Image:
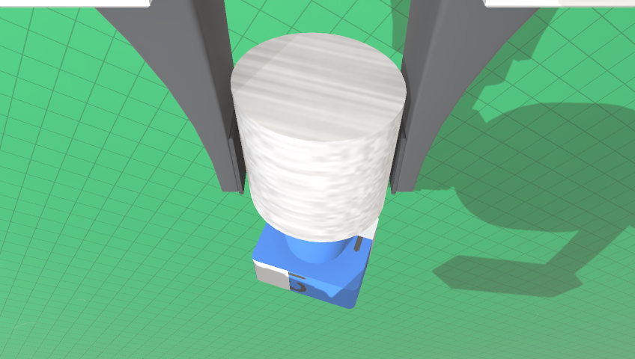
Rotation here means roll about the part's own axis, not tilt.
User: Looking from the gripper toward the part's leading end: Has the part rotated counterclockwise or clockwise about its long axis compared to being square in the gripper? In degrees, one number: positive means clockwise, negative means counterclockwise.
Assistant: 18
